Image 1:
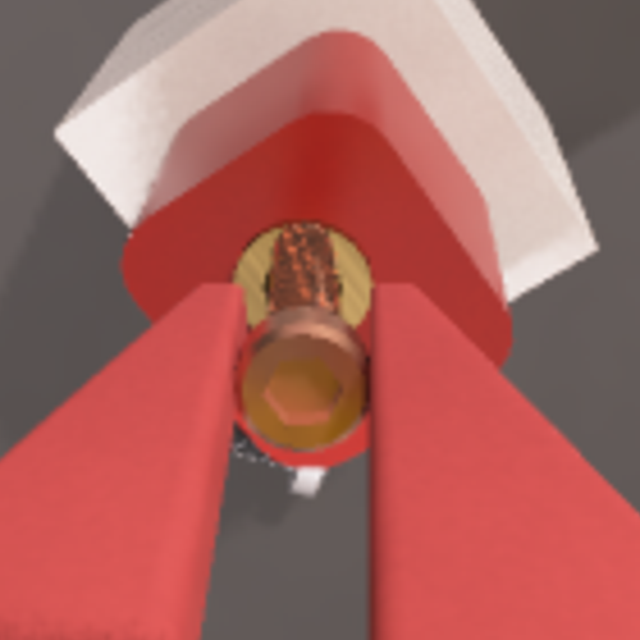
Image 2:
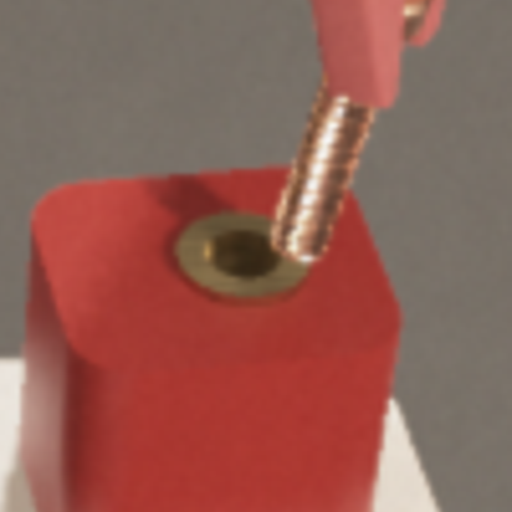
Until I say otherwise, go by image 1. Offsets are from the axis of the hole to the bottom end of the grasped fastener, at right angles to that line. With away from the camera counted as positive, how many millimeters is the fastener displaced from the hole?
-5 mm
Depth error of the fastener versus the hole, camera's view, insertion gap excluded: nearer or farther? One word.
nearer
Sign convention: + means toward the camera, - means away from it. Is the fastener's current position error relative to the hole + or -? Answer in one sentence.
The error is +.
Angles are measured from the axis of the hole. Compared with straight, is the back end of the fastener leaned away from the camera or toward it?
Toward the camera
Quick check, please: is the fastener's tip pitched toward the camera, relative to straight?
No
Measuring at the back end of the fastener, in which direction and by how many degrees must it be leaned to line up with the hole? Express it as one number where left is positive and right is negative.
+2°
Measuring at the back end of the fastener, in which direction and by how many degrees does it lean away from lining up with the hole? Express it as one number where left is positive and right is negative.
-2°
